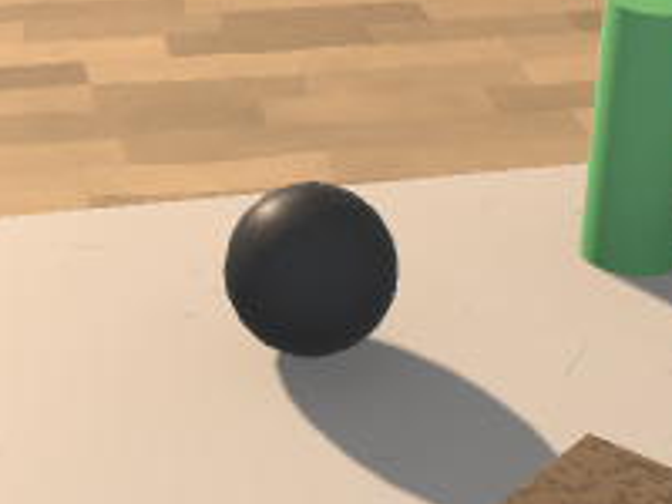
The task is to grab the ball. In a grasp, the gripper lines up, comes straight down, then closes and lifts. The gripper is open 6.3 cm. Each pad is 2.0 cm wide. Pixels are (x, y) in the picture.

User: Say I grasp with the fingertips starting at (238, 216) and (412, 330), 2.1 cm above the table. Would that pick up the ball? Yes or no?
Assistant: Yes
